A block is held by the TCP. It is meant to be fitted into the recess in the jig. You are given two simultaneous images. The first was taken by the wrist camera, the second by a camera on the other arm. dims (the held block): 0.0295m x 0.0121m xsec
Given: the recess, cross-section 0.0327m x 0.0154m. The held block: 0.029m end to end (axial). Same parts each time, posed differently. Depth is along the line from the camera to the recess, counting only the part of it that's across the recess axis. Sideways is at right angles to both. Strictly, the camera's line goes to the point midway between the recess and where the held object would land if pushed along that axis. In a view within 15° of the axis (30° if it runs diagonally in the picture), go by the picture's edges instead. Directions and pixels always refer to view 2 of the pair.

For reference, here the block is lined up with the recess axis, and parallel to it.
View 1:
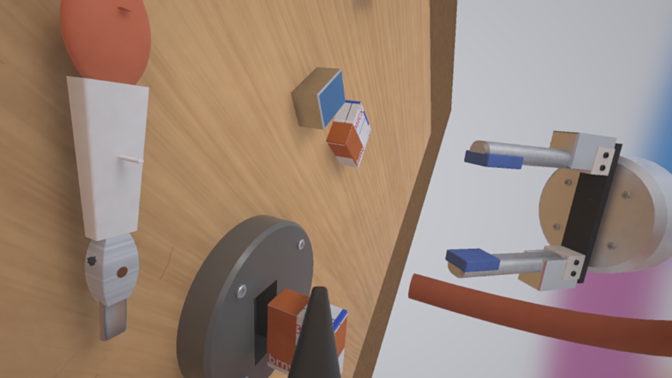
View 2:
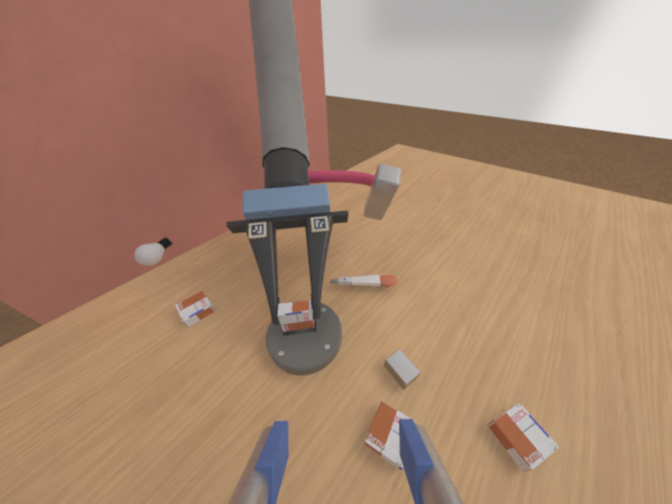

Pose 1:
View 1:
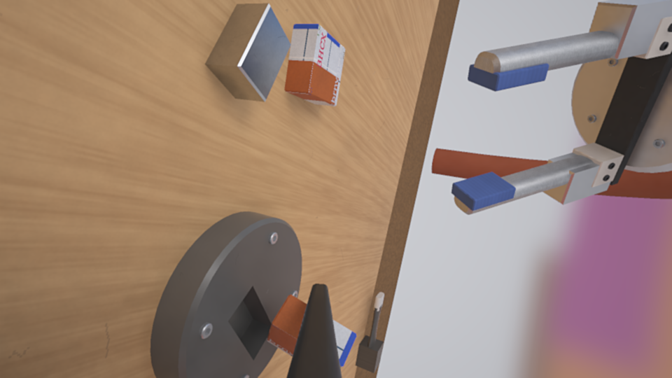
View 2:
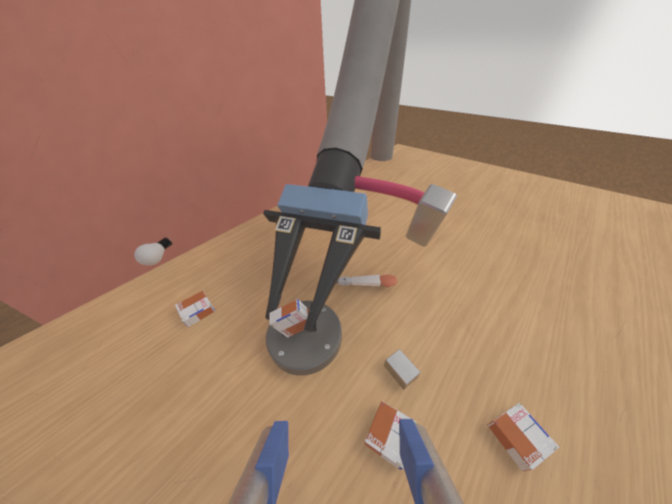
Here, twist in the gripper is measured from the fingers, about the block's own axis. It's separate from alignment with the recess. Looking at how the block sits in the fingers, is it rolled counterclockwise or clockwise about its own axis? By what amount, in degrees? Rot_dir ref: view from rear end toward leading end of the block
31° counterclockwise
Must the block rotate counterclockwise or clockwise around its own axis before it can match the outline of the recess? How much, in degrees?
4° clockwise
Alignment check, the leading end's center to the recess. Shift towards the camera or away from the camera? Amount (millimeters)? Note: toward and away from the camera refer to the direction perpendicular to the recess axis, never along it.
5.2 mm away
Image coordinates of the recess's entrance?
(299, 326)
